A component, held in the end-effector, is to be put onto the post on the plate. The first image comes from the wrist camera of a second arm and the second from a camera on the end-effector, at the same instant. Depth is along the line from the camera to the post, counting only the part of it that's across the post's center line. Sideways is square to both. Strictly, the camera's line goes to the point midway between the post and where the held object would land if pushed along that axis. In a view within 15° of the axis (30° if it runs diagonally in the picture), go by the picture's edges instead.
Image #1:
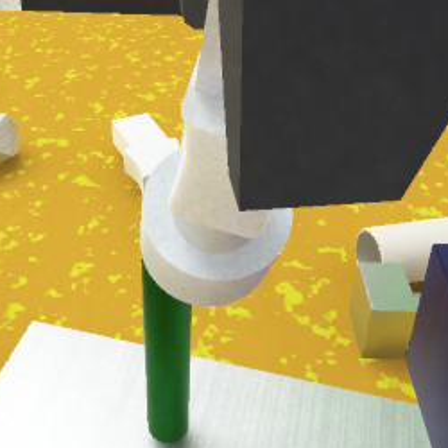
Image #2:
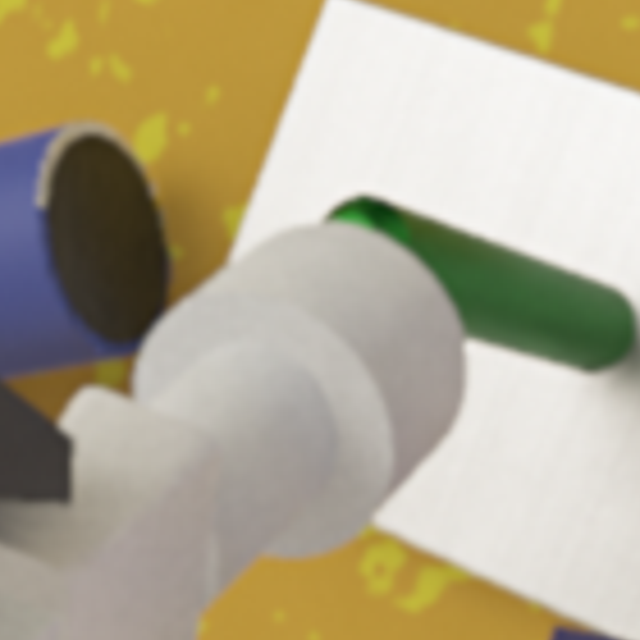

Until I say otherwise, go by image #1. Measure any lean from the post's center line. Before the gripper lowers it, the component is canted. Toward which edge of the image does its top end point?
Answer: Right

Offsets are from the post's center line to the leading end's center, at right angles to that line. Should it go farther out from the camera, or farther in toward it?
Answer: Farther out from the camera, 8.9 mm.

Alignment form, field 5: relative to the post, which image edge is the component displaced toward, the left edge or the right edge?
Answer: Right edge

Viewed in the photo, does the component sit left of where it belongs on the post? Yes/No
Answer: No

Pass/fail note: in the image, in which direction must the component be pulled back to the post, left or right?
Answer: Left

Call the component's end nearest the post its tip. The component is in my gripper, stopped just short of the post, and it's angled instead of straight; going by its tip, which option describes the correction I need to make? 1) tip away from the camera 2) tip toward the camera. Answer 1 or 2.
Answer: 2
